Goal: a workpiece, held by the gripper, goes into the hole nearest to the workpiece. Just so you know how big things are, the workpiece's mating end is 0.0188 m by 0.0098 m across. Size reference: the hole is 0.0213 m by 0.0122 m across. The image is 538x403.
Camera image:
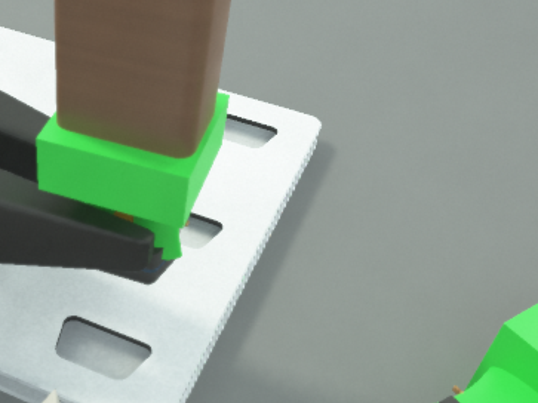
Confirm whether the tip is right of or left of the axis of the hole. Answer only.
right
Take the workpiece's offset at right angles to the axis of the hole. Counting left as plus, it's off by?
-4.6 mm
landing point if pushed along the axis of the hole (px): [121, 324]
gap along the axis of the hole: 20.3 mm
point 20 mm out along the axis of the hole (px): [102, 286]
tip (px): [126, 261]
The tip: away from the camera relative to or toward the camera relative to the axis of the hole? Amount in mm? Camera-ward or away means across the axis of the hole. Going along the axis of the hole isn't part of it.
7.2 mm away
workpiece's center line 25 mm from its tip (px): [132, 168]
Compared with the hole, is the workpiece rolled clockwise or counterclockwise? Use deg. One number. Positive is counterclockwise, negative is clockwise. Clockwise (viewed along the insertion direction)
5
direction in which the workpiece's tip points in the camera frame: [0.00, 0.68, 0.73]
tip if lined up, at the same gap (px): [102, 285]
